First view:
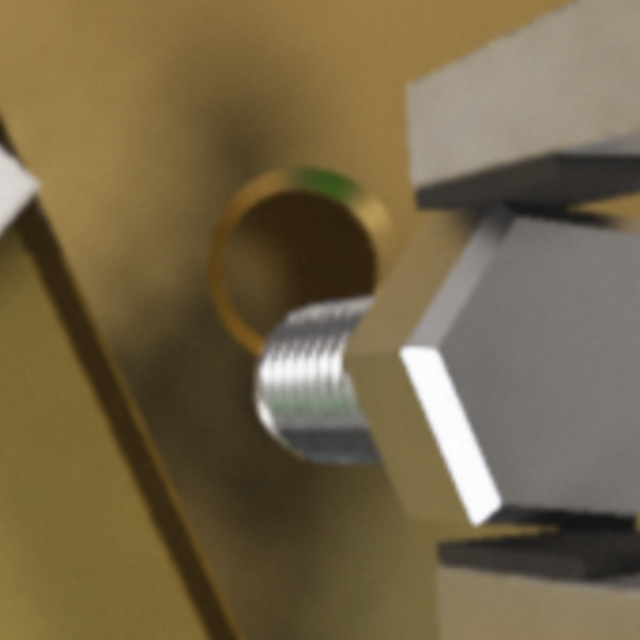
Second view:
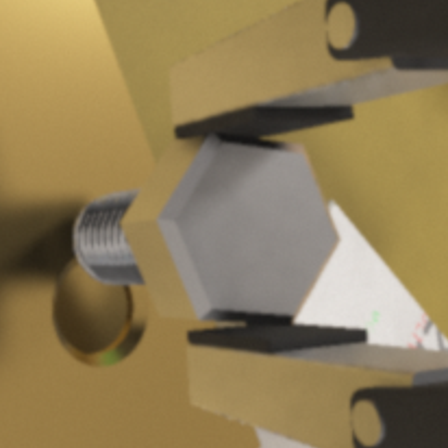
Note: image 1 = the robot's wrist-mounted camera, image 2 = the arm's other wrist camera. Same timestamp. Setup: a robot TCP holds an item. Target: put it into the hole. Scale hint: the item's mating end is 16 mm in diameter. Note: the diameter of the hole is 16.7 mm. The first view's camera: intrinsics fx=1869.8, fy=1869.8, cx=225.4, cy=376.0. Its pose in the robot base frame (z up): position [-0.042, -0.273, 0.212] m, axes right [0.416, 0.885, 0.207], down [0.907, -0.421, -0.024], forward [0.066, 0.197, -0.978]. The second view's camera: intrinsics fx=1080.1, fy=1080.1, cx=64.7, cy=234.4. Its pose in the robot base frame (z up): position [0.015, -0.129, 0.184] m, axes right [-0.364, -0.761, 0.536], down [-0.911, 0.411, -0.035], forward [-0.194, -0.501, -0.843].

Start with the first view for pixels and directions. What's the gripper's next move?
Swing the item's tail end 10.3° to the left, pivoting on its leading end. Move the item 0.7 mm to the left and 11.9 mm toward the top of the picture. Then push it straight in.

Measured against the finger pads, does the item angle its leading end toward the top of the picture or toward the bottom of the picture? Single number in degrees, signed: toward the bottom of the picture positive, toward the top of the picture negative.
0.0

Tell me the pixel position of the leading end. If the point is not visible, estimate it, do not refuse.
x=324, y=383

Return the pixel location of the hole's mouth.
x=306, y=267

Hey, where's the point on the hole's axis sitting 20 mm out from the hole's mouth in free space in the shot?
x=360, y=249

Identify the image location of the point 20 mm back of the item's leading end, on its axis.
x=419, y=377

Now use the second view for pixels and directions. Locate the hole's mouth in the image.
x=101, y=307

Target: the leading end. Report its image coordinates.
x=113, y=238

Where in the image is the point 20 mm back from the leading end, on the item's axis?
x=168, y=235

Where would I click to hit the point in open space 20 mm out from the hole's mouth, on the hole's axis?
x=172, y=310

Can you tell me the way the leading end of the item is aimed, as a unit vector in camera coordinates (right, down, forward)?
[-0.38, 0.03, 0.93]

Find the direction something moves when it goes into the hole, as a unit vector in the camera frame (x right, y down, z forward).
[-0.54, 0.03, 0.84]

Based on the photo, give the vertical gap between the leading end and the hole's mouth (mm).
4.7 mm

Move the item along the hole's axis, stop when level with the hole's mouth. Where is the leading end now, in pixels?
x=98, y=239

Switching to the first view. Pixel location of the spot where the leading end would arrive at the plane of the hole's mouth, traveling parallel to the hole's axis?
x=312, y=384
